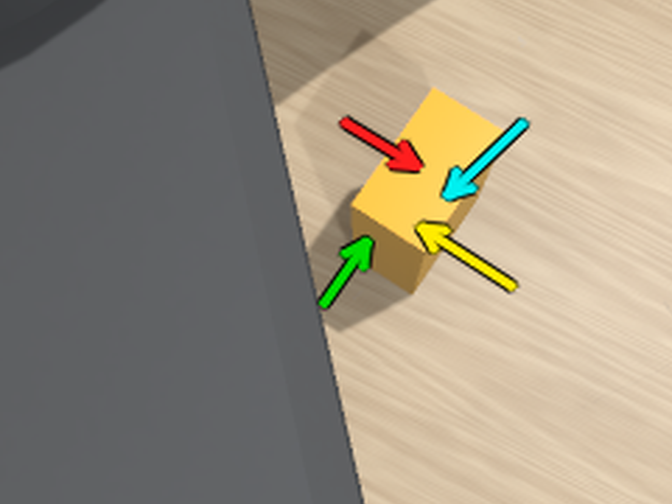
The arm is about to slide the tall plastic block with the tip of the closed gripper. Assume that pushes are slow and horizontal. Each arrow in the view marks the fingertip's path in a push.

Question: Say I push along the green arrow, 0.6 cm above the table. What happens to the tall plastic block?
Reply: It slides, and turns clockwise by about 35° (seen from above).
